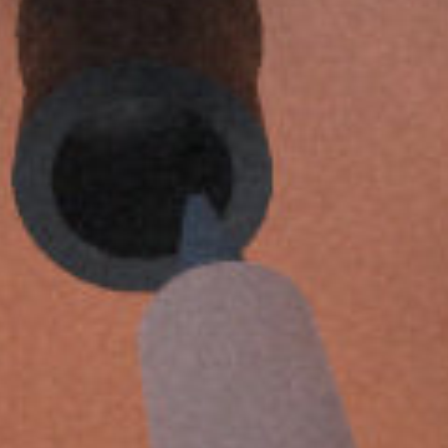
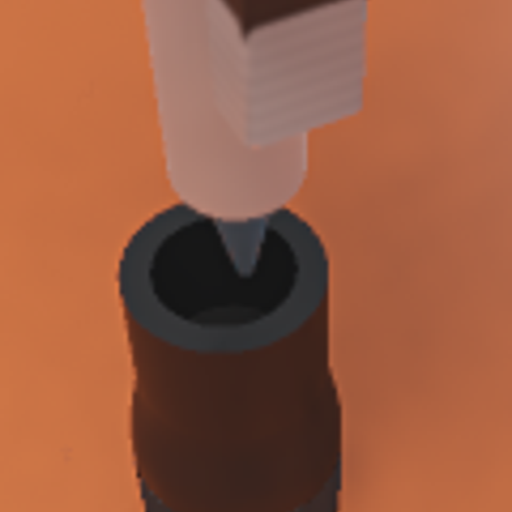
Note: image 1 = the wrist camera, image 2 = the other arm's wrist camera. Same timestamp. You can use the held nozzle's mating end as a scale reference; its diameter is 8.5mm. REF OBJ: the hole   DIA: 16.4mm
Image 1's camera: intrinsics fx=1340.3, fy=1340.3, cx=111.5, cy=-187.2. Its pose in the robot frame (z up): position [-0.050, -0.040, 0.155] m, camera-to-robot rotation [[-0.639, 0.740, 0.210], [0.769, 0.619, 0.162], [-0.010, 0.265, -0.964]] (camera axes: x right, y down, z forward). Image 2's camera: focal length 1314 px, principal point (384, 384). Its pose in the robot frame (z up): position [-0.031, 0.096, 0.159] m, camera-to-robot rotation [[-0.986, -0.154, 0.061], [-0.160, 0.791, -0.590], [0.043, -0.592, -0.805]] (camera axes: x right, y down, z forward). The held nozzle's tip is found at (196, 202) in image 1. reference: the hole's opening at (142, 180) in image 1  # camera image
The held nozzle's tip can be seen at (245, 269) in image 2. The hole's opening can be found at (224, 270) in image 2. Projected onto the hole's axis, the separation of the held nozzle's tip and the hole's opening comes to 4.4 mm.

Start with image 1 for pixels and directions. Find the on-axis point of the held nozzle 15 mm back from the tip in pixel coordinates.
(222, 318)
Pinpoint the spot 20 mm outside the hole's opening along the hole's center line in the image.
(145, 321)
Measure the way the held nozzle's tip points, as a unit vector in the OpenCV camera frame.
[-0.07, -0.31, 0.95]
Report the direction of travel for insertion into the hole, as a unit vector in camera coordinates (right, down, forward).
[0.01, -0.27, 0.96]
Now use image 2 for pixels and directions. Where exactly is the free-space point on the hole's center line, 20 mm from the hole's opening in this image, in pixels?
(213, 136)
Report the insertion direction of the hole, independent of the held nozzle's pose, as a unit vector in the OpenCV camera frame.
[-0.04, 0.59, 0.80]
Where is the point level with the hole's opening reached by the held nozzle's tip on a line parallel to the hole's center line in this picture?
(247, 296)
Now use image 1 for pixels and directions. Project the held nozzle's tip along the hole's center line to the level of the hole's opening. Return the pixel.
(194, 175)
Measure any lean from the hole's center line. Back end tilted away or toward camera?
away
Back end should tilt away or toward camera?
toward
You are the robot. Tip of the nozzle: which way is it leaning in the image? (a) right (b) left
b
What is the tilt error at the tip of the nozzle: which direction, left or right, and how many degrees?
Left, 4°
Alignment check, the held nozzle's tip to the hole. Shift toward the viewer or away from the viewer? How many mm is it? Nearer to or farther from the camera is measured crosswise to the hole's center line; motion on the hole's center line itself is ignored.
0 mm
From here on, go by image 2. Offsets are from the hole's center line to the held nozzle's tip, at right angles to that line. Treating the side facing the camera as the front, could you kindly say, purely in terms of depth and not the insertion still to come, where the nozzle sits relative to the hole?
In front of it
